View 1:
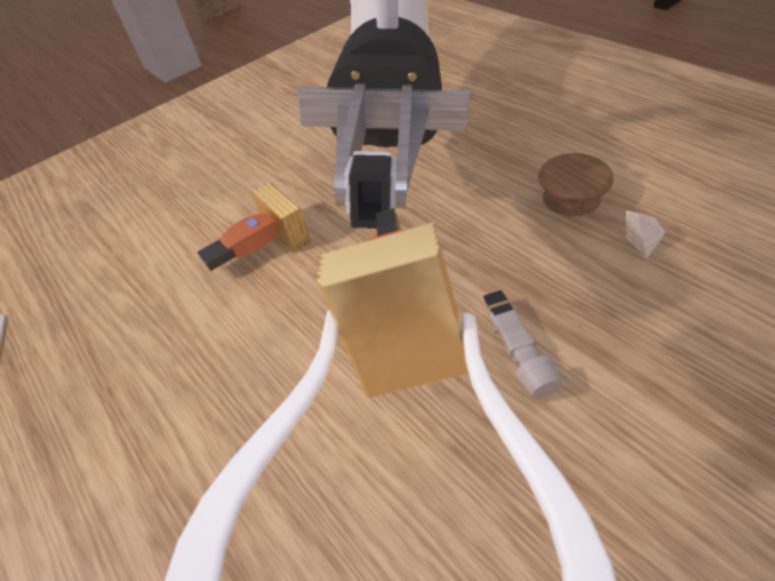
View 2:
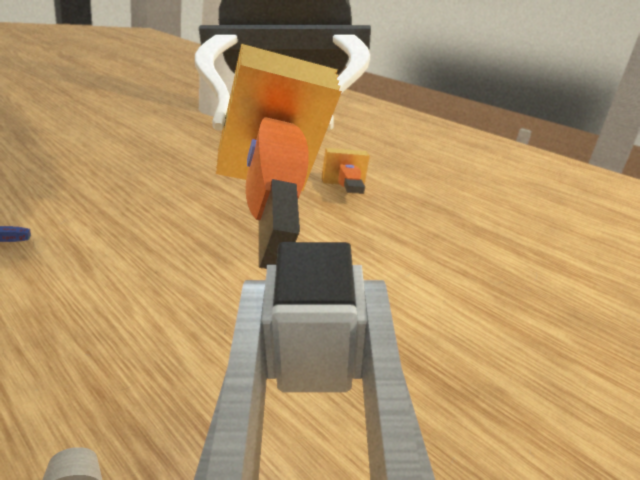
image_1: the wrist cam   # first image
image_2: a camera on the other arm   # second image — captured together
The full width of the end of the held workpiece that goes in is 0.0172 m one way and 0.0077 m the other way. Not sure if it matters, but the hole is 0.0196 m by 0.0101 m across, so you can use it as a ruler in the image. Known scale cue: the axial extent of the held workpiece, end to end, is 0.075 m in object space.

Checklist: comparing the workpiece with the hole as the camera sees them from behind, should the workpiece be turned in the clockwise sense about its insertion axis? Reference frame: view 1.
Yes
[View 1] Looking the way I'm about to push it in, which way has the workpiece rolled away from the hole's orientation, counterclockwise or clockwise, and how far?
Counterclockwise, 18°.
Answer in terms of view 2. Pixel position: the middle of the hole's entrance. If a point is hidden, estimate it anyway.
(314, 283)
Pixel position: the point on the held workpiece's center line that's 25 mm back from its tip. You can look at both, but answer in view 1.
(393, 255)
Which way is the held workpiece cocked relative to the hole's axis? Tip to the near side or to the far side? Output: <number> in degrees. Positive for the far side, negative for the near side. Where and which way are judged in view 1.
7
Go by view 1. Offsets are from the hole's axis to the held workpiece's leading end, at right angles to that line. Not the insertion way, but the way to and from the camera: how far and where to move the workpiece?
2.3 mm closer to the camera
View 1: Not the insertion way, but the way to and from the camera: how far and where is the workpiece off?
2.3 mm too far from the camera
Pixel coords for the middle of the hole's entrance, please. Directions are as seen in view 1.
(369, 201)
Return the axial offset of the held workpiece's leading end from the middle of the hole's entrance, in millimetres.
16.3
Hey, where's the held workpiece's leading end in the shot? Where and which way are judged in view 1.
(391, 228)
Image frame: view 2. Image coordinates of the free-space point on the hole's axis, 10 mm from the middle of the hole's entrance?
(314, 257)
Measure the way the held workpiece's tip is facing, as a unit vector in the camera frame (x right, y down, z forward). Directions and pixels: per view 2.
[0.07, 0.72, -0.69]
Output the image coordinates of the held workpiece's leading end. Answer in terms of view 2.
(278, 251)
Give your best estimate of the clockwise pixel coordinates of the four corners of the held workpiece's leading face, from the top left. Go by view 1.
(376, 213), (394, 208), (405, 242), (388, 247)
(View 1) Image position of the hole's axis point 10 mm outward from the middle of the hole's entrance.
(367, 213)
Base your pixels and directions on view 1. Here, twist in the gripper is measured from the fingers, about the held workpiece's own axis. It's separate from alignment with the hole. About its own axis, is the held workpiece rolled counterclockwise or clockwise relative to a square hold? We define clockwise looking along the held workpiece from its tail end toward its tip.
Counterclockwise
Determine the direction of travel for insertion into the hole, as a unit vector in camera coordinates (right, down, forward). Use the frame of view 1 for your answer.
[0.04, -0.61, 0.79]
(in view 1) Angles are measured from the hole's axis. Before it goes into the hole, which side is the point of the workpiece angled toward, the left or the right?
It's angled toward the left.
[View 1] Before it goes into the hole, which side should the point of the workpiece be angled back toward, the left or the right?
It should be angled back toward the right.
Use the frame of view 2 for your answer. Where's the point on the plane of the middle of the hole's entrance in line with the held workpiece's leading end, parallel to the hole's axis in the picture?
(275, 292)
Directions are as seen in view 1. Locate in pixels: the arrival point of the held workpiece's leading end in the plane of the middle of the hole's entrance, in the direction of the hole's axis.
(392, 209)
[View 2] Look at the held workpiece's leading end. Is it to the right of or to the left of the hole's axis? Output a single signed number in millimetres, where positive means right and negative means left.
-10.0
